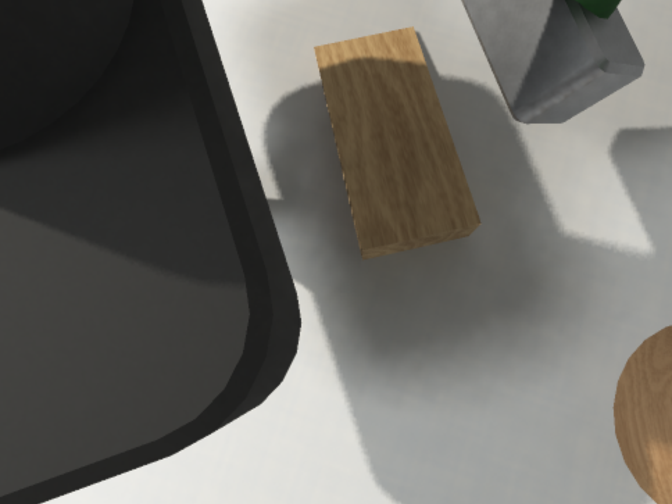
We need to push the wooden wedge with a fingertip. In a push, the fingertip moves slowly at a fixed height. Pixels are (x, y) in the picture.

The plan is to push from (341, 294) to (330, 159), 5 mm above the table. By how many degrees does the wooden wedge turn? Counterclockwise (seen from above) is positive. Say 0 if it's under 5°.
0
